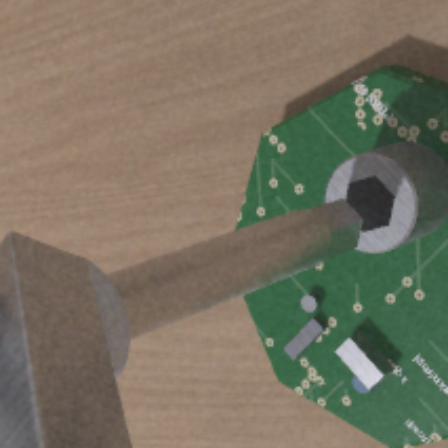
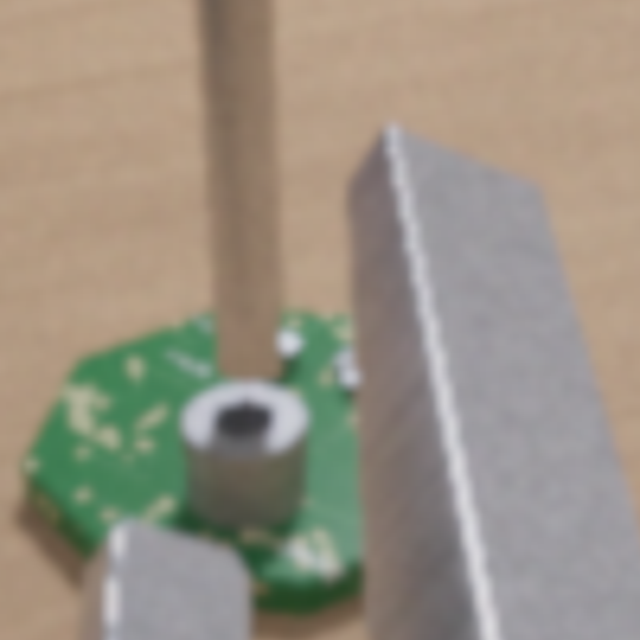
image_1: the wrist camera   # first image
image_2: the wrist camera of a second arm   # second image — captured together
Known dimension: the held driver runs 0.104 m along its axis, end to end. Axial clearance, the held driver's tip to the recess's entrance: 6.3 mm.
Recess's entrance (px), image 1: [368, 204]
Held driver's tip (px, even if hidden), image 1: [339, 225]
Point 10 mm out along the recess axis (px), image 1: [335, 216]
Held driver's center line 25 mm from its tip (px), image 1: [247, 259]
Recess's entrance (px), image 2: [244, 418]
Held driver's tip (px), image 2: [251, 368]
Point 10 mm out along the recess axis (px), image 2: [241, 355]
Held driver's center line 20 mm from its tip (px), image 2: [245, 236]
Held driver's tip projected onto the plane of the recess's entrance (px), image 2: [253, 407]
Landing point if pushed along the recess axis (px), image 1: [360, 217]
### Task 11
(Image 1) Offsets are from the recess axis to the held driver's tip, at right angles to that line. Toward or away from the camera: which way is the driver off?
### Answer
Away from the camera
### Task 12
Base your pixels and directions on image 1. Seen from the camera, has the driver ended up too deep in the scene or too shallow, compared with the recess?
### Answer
Too deep
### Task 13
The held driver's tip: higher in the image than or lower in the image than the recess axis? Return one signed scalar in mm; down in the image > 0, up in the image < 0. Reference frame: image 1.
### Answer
1.6
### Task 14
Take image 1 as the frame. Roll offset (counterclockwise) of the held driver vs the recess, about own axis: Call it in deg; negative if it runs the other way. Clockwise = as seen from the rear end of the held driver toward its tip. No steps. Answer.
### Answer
0
